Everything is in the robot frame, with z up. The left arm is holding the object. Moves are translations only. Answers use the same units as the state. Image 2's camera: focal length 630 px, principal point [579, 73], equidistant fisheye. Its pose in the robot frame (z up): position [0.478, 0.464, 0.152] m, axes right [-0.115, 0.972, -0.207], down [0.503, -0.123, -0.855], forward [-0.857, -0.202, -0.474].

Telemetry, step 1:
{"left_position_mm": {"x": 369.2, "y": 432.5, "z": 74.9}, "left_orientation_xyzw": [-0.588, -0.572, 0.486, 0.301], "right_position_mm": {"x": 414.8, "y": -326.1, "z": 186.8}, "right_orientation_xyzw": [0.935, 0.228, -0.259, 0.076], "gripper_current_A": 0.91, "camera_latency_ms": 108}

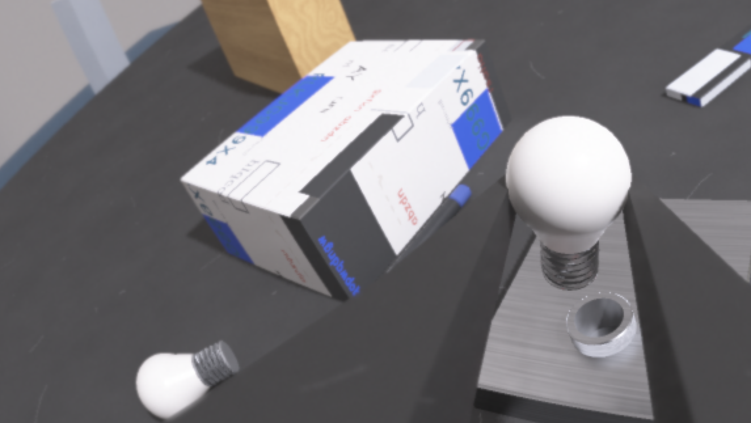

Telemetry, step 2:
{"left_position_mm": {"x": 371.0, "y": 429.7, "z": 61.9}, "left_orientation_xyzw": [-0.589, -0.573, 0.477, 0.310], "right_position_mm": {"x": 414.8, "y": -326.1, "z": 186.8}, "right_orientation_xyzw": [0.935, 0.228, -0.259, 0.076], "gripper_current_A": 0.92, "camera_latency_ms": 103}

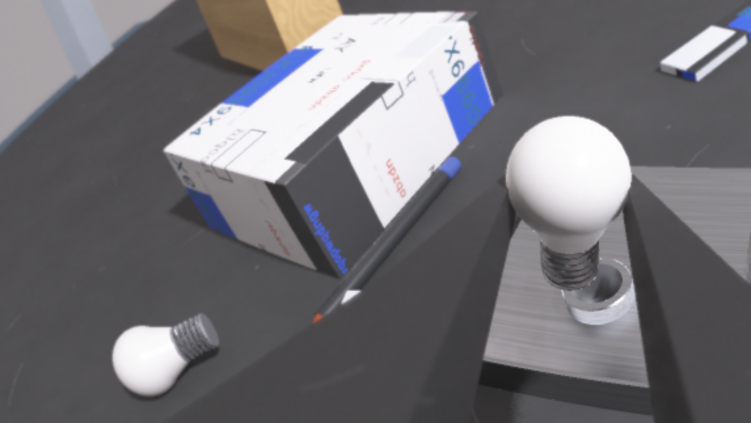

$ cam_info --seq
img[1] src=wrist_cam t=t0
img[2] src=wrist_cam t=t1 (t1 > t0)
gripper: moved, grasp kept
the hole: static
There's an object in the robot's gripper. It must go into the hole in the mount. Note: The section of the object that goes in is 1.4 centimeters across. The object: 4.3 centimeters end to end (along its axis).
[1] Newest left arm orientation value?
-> [-0.589, -0.573, 0.477, 0.310]
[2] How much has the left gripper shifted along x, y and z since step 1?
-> {"x": 1.8, "y": -2.8, "z": -13.0}
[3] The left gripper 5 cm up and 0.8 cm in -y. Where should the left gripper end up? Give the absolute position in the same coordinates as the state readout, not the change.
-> {"x": 371.0, "y": 421.7, "z": 111.9}
